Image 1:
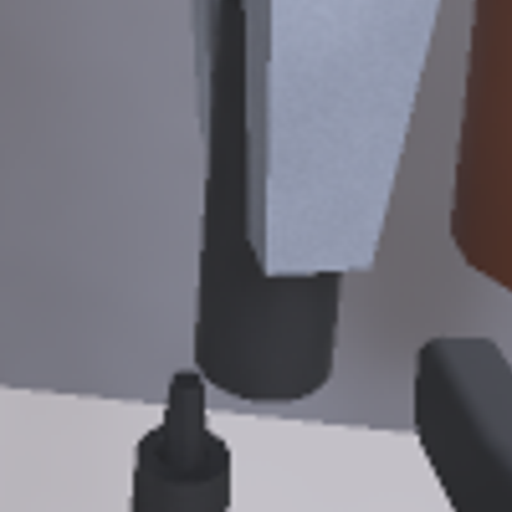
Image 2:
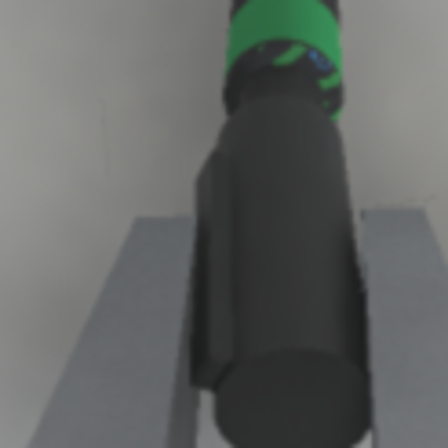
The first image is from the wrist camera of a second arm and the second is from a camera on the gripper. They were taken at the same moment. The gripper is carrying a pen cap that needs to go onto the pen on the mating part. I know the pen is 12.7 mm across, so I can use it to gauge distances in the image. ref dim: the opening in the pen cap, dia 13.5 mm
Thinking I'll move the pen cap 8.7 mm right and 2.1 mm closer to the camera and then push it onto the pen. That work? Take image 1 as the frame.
Not yet. That move goes the wrong way. Swing the pen cap's back end 2.5 degrees farther from the camera, pivoting on its leading end. Move the pen cap 8.7 mm left and 2.1 mm closer to the camera. Then guide it straight on.
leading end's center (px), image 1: (262,359)
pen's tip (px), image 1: (187,379)
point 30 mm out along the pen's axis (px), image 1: (200,158)
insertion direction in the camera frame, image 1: [-0.02, 0.93, 0.36]
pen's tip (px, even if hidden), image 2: (281,198)
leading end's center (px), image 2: (279,151)
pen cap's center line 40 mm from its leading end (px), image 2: (292,351)
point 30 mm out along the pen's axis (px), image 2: (278,341)
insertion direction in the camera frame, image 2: [-0.02, -0.66, 0.75]
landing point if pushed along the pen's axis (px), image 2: (279,141)
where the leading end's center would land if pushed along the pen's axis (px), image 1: (261,376)
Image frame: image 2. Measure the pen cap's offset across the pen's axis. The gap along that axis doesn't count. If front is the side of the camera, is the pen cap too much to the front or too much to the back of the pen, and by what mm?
Too much to the front, 9.0 mm.
